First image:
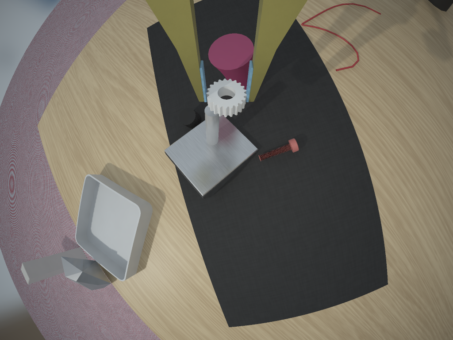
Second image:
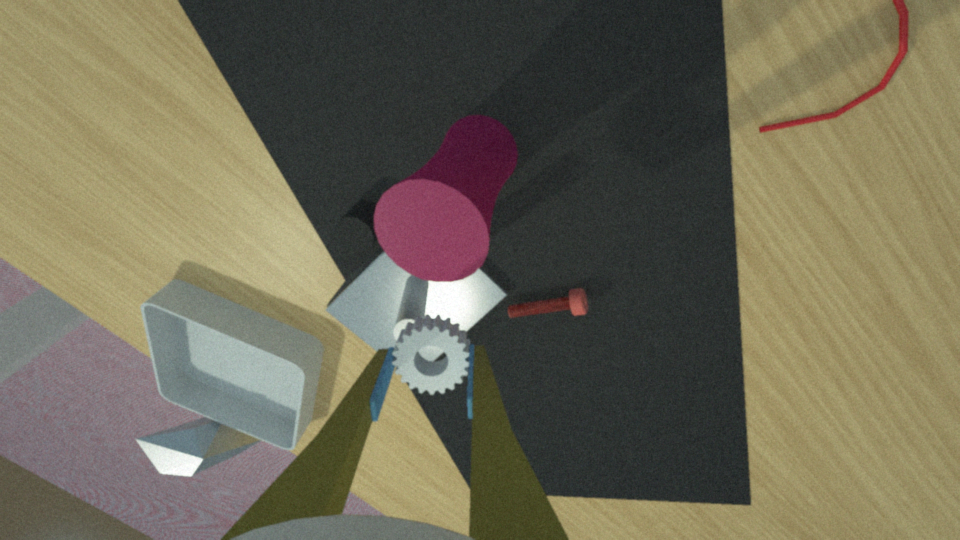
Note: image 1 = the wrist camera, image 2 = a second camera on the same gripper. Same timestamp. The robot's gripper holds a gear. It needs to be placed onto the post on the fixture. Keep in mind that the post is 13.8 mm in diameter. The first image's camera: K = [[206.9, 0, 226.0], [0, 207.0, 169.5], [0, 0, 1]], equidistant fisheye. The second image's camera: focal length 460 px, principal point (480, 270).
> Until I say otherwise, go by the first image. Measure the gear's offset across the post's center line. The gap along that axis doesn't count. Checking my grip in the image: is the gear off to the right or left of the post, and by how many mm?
Right, 12 mm
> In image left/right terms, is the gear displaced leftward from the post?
No
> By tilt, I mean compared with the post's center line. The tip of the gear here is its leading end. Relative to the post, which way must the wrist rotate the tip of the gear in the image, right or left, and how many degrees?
Left, 3.3 degrees
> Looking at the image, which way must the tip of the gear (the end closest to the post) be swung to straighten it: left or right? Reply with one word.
left
